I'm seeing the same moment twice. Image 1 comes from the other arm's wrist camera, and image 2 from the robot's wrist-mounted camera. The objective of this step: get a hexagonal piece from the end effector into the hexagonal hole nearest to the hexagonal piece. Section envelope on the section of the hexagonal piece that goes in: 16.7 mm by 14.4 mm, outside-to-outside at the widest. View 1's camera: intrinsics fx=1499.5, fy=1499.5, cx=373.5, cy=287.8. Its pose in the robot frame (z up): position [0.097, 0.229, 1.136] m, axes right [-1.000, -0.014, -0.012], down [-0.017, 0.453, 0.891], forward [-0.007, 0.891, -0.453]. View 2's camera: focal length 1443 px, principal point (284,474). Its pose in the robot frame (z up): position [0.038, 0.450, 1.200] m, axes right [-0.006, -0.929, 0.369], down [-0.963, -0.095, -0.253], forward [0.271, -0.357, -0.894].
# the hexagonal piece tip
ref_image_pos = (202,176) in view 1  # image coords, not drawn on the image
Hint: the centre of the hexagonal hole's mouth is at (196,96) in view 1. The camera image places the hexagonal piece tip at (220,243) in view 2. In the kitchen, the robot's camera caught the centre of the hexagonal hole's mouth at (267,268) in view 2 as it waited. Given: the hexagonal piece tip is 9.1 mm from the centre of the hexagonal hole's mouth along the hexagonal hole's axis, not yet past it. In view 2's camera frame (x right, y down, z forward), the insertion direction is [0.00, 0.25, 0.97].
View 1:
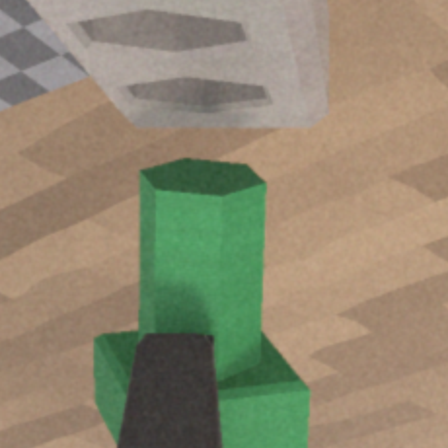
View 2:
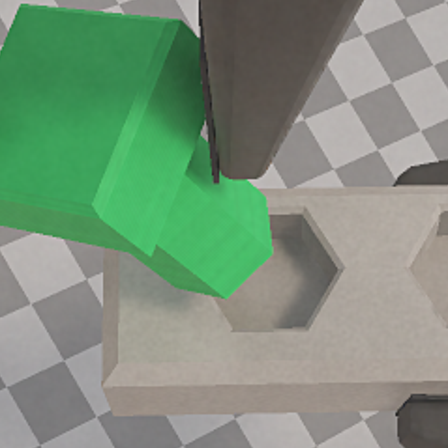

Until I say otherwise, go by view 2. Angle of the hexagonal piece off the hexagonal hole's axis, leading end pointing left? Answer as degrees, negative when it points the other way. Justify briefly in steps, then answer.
Leading end at (220,243)
30 mm back along its center line: (90,132)
If it were straight, that would be at (207,132)
The difference has a component of 119.1 px left
At about 9.0 px/mm, that's 119.1 / 9.0 = 13.2 mm
Its tail end leans asin(13.2 / 30) = 26° that way, so its leading end points right
Answer: -26
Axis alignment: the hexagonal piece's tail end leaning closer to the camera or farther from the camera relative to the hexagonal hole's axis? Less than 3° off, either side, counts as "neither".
Farther
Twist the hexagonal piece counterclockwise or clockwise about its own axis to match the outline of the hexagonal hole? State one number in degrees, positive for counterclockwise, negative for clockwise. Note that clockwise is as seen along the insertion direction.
23
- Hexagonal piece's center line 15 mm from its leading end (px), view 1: (200,285)
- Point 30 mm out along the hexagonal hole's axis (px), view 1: (194,337)
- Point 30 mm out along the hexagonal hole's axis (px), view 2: (263,168)
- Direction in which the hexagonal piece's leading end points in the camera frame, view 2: [0.45, 0.28, 0.85]
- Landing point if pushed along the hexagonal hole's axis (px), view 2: (223,270)
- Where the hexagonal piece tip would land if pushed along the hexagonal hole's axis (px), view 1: (203,106)
